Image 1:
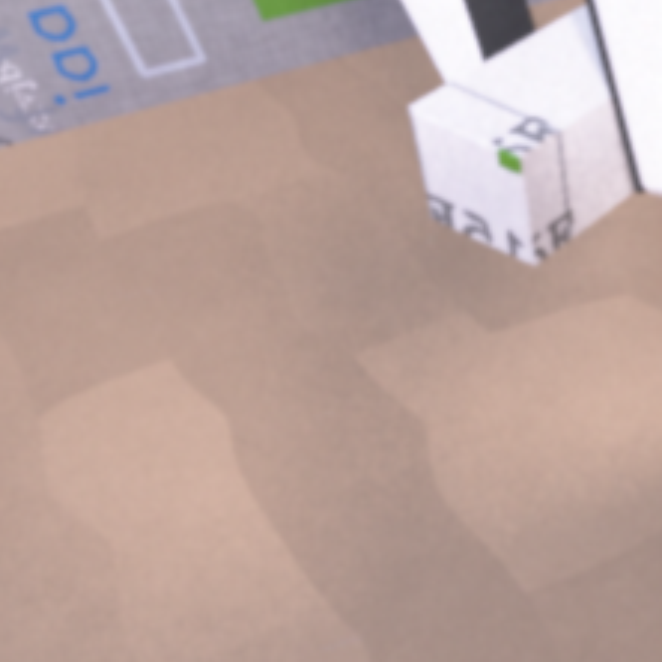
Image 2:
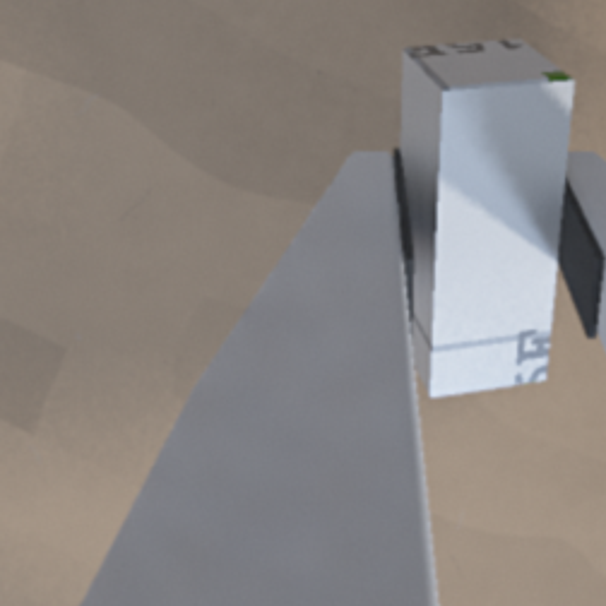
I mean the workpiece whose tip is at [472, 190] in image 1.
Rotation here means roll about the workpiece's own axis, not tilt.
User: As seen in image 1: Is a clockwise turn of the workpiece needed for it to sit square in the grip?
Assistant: No

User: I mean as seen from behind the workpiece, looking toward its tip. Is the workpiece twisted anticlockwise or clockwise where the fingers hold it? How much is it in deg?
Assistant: 14° anticlockwise

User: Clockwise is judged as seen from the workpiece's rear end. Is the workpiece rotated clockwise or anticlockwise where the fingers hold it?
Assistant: Anticlockwise

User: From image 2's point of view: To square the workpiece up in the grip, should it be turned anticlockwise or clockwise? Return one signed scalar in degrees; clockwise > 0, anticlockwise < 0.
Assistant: 14
